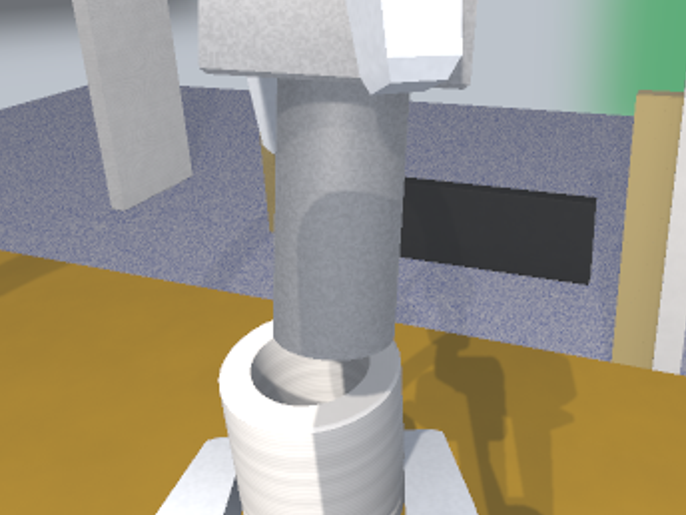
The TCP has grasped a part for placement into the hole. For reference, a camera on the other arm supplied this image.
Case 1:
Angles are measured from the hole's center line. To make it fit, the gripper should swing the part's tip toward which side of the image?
Right
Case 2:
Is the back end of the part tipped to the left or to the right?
right
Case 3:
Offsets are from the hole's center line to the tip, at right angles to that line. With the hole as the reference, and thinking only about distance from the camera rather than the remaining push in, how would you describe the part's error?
Closer to the camera than the target
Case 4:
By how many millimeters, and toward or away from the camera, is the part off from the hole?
5.7 mm toward the camera.
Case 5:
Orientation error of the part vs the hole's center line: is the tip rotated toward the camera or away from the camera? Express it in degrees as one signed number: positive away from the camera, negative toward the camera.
-12
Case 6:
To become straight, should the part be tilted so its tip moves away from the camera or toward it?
It should be tilted so its tip moves away from the camera.
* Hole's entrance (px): (310, 363)
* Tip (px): (334, 331)
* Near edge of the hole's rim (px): (313, 405)
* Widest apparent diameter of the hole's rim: 120 px
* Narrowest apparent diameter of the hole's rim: 78 px
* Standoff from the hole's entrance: 8.6 mm
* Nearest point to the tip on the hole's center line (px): (304, 304)
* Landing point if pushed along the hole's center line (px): (339, 392)
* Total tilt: 14°
